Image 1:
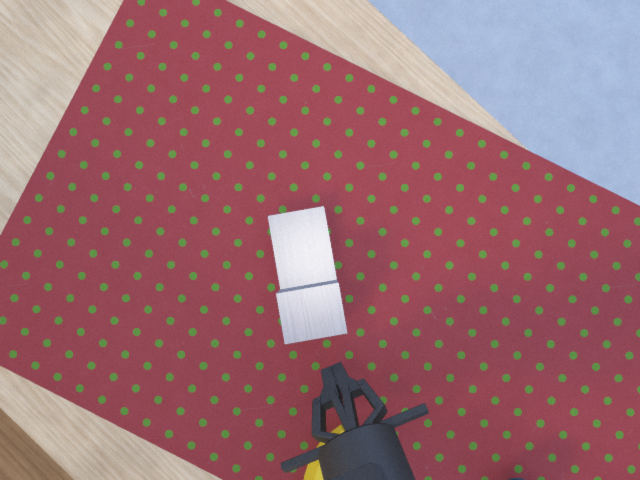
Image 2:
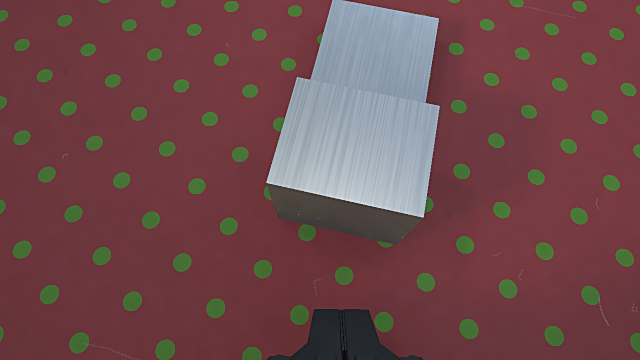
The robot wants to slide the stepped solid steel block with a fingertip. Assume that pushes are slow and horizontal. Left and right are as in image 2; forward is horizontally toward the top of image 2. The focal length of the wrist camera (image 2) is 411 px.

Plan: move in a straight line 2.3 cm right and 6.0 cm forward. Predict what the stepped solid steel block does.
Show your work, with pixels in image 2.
The push goes from (340, 325) to (391, 177).
In image 2, it goes mostly up.
The center of mass is at (358, 132).
The push's line passes right of the center of mass.
Pushing up, right of the center of mass, turns it counterclockwise.
Answer: It slides, and turns counterclockwise by about 15° (seen from above).

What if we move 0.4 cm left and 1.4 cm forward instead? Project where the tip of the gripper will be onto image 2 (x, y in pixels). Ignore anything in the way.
(329, 288)
